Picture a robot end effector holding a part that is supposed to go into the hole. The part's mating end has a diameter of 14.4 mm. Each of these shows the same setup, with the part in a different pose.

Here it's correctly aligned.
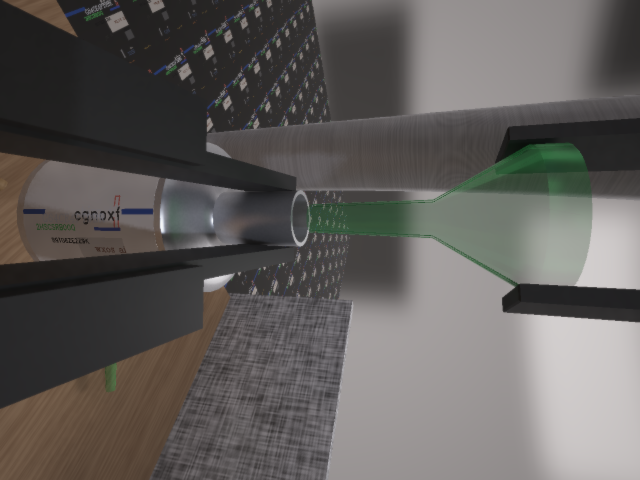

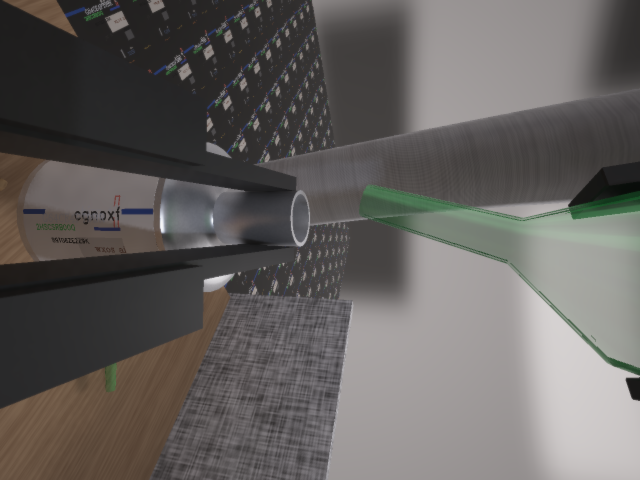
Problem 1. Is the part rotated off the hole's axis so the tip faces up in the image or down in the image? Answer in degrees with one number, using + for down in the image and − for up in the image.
-15.4

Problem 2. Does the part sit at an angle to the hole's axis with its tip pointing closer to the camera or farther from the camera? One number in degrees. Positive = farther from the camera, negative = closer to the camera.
6.7

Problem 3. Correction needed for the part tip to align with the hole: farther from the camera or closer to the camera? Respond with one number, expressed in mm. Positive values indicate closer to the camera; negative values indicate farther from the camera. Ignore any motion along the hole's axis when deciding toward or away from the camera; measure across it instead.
-14.9

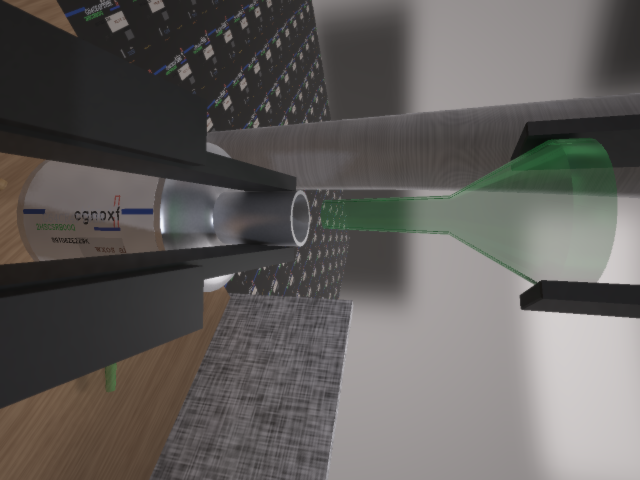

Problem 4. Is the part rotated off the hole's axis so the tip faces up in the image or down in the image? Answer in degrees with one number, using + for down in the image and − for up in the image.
-0.3

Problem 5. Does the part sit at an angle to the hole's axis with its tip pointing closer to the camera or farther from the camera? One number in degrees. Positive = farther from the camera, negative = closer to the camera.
0.1

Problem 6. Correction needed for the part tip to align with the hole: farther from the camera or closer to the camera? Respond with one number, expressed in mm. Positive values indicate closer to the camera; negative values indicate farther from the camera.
0.5

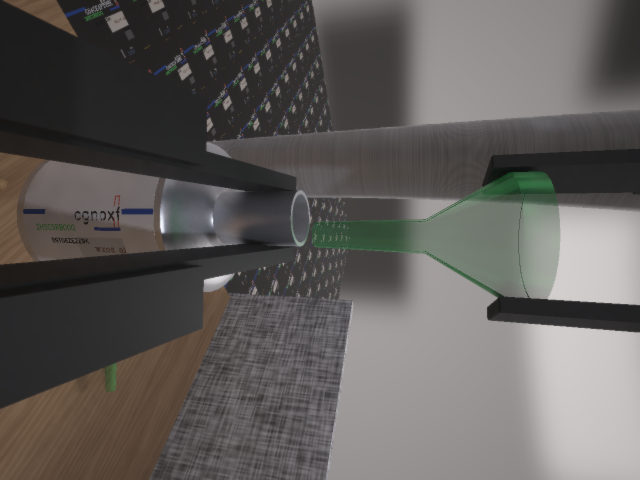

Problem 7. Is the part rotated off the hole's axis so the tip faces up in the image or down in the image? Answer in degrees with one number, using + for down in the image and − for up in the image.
0.0

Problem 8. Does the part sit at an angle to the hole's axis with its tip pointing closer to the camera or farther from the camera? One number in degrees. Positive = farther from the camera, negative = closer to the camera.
0.0

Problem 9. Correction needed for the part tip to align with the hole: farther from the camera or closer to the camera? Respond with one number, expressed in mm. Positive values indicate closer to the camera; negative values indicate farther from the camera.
14.8

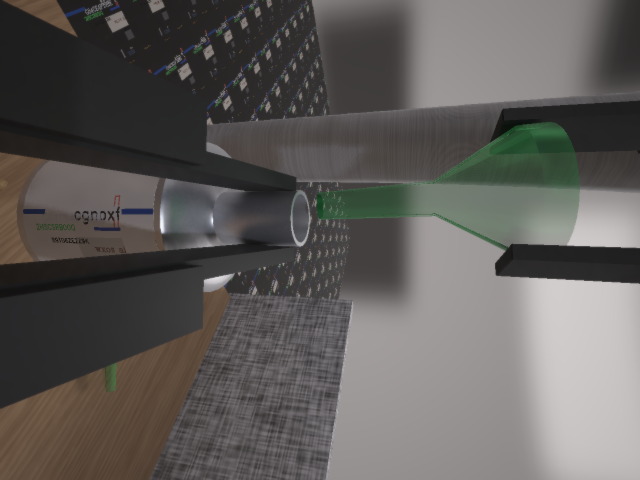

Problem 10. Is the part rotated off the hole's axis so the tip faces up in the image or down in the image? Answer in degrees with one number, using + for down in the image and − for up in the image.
3.6

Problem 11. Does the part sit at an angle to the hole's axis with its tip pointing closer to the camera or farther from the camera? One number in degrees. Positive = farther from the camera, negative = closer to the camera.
-5.3

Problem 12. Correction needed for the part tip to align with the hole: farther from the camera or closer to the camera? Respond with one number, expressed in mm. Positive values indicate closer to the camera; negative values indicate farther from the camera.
8.6

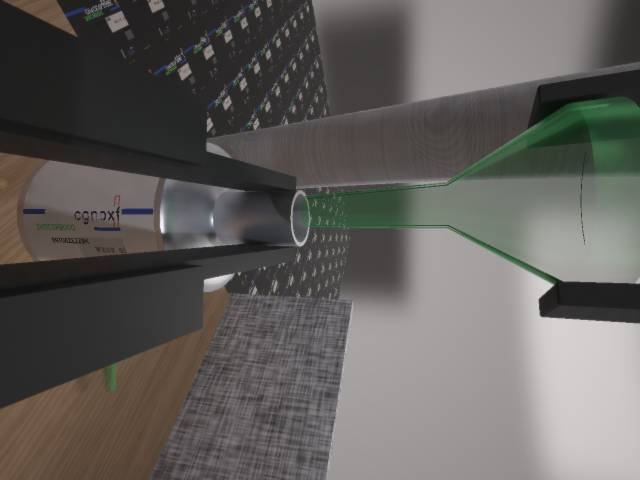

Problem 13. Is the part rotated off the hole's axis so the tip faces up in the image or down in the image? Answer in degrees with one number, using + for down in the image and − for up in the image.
2.2

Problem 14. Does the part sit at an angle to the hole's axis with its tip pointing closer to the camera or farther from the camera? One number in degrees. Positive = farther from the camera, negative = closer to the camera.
6.1

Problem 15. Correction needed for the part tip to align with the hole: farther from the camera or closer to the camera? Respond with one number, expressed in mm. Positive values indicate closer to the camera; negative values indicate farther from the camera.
-16.2

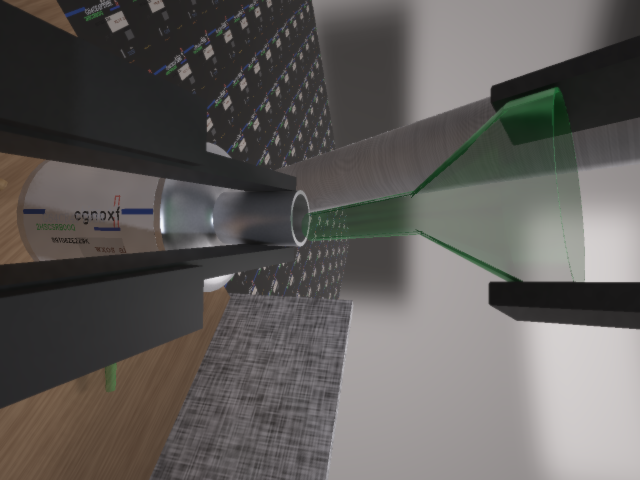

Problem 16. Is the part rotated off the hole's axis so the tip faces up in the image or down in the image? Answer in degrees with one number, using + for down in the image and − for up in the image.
6.5

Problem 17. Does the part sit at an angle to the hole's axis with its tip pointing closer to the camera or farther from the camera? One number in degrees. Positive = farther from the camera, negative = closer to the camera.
24.5

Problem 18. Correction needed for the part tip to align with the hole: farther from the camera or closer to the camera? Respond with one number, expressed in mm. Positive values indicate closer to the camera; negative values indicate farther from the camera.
0.8

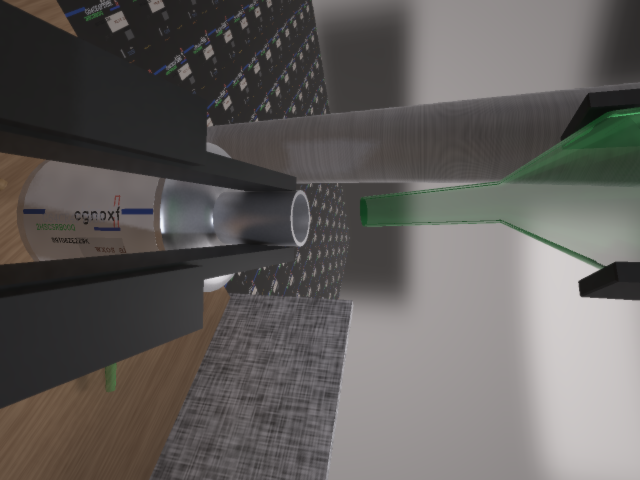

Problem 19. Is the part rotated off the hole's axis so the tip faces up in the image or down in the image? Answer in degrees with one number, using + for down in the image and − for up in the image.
3.9

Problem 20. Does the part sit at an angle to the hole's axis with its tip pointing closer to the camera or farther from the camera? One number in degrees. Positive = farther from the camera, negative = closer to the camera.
1.9

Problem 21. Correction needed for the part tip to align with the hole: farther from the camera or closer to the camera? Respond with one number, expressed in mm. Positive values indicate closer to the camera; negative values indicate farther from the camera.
-1.9
